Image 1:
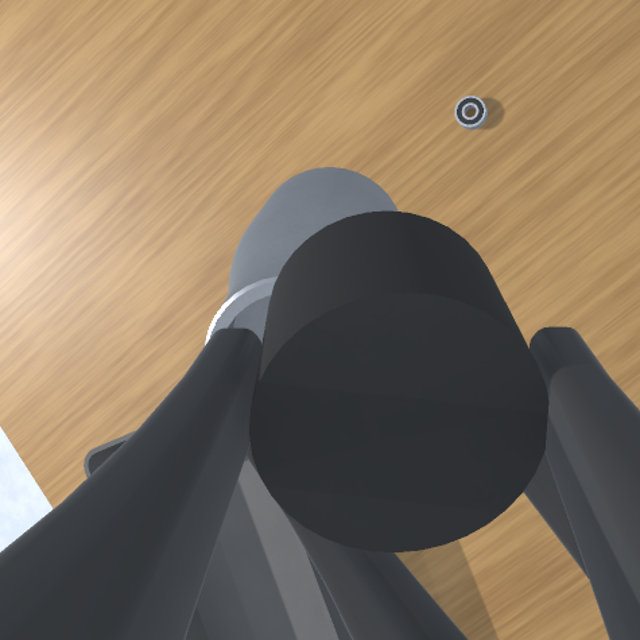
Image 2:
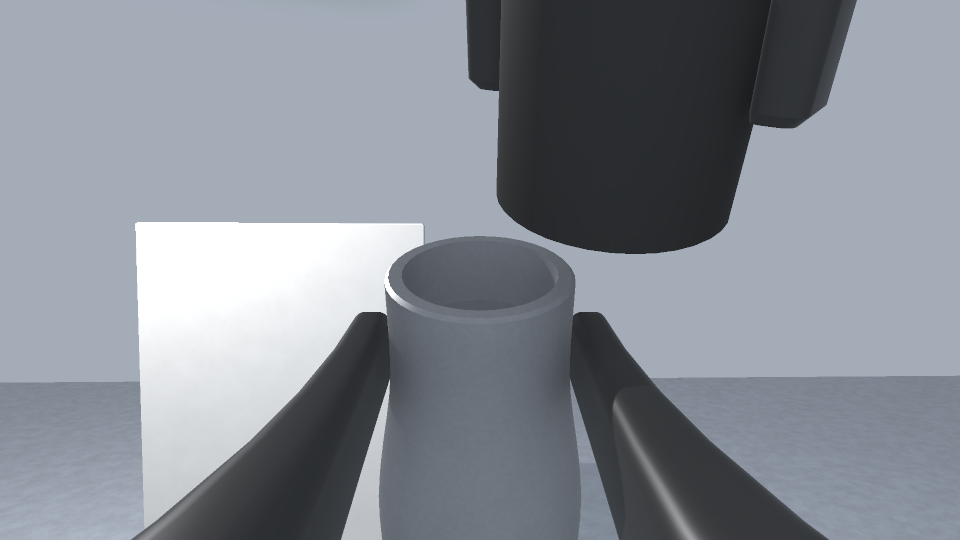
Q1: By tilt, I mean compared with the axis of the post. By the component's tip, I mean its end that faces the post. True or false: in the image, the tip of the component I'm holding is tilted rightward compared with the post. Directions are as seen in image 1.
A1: False

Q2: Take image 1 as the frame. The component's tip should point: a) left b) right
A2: b

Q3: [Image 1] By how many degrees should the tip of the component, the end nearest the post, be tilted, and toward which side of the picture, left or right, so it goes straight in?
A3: 5° to the right

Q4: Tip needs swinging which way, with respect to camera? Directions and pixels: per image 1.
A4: Away from the camera.

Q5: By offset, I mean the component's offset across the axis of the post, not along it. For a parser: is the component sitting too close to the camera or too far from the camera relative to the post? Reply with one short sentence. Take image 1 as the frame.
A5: It is too close to the camera.

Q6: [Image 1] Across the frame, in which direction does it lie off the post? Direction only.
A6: right

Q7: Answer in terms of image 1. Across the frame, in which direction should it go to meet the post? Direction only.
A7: left

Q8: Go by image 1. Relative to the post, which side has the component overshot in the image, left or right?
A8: Right
